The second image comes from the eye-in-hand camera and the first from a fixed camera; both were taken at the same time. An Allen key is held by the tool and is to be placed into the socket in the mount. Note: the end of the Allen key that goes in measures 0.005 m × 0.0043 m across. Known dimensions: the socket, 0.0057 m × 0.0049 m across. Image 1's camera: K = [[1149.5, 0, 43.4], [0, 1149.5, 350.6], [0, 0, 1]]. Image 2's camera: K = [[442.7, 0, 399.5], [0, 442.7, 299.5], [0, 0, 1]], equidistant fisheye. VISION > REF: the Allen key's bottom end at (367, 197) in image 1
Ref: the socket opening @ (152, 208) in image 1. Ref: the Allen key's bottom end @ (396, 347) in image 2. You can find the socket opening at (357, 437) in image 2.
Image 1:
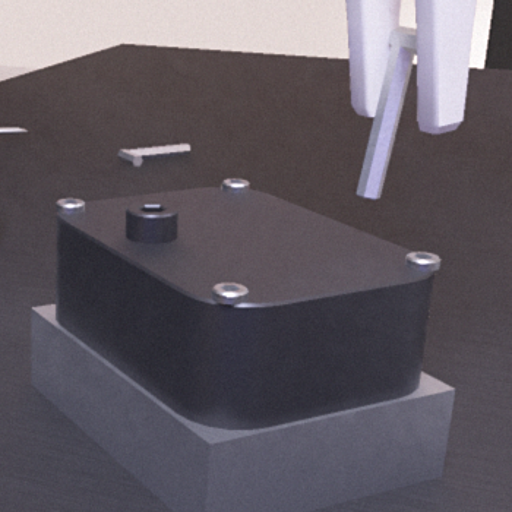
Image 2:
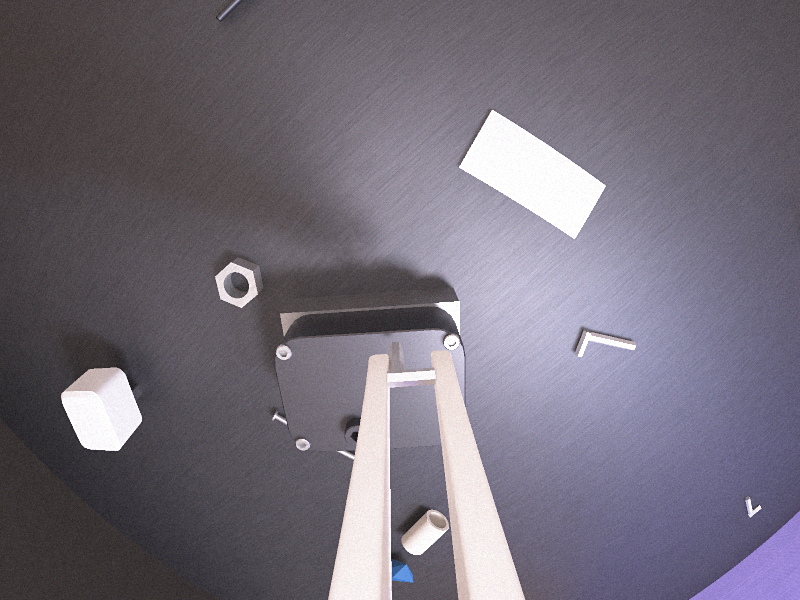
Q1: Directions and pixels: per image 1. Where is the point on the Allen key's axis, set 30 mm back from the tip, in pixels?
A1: (403, 50)

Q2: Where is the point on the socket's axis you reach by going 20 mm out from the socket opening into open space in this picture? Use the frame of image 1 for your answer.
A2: (156, 112)

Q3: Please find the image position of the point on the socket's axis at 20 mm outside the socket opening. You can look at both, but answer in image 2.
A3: (354, 468)

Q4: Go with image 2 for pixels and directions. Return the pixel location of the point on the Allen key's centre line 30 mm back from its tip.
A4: (396, 376)

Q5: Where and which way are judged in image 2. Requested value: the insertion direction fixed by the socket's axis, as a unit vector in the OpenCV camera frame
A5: [-0.01, -0.33, 0.94]

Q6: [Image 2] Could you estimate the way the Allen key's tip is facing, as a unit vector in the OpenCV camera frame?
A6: [-0.01, -0.18, 0.98]

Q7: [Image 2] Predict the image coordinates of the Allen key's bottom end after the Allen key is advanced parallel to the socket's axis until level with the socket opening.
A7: (395, 344)

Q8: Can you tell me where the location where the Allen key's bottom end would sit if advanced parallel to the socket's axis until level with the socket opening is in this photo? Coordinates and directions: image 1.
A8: (366, 208)

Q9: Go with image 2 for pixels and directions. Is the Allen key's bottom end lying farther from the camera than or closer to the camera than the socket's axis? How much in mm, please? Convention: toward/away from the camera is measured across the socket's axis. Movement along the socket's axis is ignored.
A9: Closer, 43.0 mm

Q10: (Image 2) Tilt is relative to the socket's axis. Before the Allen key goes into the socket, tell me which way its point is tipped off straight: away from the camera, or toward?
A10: Away

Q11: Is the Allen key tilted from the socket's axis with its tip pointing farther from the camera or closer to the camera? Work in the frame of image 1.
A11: Closer
